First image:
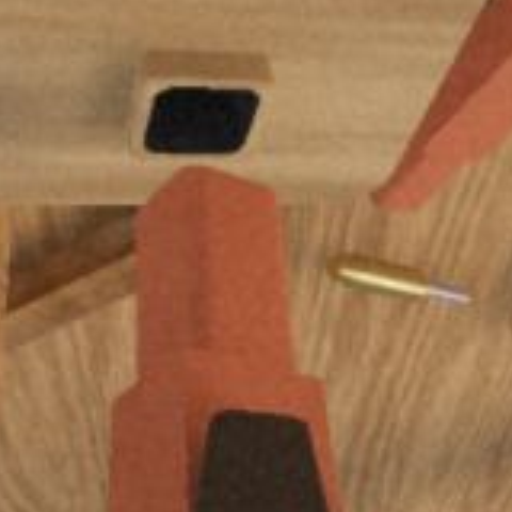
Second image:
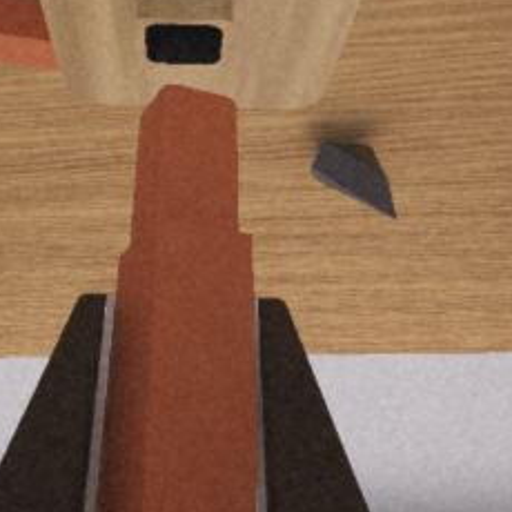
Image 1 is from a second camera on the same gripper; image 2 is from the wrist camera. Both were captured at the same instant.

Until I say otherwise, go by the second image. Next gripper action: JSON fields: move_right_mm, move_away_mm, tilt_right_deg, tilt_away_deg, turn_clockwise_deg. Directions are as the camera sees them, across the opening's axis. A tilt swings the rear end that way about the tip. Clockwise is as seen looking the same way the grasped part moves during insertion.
{"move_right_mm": -1.0, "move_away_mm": 1.1, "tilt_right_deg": 0, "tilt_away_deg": 4, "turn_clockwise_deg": -22}

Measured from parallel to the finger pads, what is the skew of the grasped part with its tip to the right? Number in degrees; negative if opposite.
0.2

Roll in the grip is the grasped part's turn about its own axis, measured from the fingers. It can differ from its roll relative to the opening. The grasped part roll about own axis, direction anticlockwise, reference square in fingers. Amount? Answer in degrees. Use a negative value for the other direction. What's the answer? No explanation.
-21.9
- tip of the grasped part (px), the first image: (206, 203)
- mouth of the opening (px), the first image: (201, 122)
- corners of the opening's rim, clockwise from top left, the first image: (156, 85), (265, 88), (241, 155), (139, 154)
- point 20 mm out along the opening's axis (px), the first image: (224, 275)
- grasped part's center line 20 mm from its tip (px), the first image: (216, 383)
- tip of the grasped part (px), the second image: (188, 109)
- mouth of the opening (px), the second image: (183, 45)
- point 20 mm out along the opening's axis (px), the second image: (179, 162)
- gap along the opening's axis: 11.9 mm
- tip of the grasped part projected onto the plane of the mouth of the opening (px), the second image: (190, 41)
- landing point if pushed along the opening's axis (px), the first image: (193, 116)
